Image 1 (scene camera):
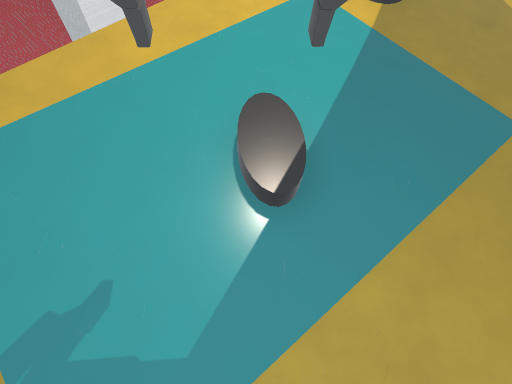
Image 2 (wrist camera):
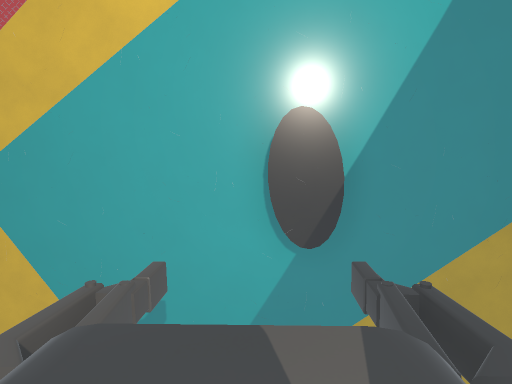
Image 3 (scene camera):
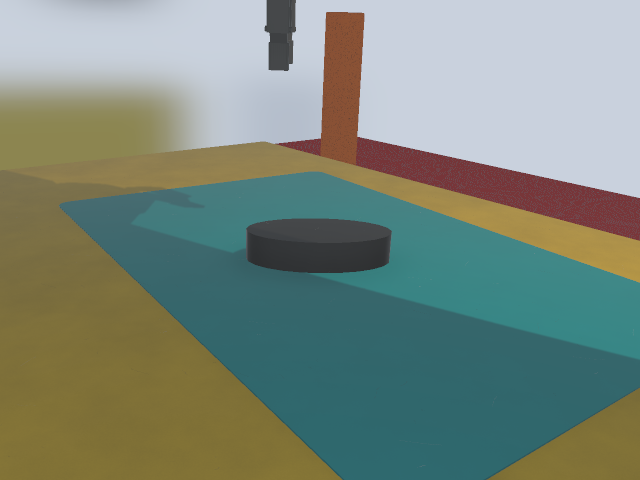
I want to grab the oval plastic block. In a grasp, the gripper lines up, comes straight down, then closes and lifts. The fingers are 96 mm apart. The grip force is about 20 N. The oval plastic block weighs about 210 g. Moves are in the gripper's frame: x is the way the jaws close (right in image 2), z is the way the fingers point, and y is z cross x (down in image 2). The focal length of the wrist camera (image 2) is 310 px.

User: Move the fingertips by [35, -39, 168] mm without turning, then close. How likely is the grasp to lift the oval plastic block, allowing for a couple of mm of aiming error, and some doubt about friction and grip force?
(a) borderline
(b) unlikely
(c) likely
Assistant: c

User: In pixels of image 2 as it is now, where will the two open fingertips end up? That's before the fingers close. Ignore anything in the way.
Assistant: [252, 180] and [345, 178]

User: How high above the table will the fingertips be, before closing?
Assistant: 7 mm

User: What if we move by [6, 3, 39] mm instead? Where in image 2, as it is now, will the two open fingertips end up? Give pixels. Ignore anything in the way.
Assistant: [196, 259] and [345, 259]

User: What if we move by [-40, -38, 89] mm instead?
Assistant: [153, 189] and [272, 188]
